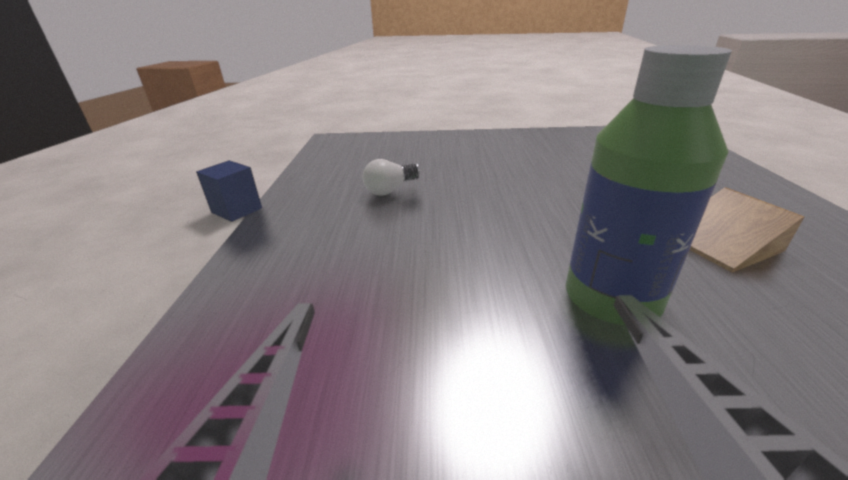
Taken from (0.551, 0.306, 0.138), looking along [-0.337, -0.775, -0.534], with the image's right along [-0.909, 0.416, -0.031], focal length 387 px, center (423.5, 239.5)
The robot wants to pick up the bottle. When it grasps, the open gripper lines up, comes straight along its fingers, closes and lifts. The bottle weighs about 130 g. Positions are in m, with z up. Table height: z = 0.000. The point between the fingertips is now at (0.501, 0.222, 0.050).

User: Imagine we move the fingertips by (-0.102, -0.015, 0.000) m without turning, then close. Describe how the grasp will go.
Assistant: It's held firmly, and lifts cleanly.

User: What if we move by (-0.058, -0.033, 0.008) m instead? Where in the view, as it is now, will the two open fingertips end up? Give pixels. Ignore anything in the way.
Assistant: (428, 207) and (658, 201)

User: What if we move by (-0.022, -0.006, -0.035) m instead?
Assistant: (379, 345) and (621, 340)

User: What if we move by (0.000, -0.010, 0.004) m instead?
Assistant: (306, 281) and (595, 273)

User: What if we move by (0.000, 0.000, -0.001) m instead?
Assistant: (314, 310) and (614, 303)
